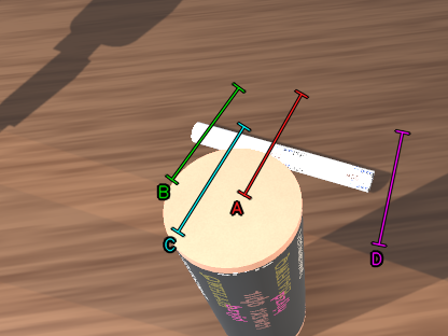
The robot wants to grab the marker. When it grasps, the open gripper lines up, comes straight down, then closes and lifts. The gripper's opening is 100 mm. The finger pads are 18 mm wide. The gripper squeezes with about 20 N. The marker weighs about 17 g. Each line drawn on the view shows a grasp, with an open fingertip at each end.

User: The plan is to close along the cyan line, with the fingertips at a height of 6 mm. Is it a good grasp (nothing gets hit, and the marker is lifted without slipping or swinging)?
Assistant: Yes.
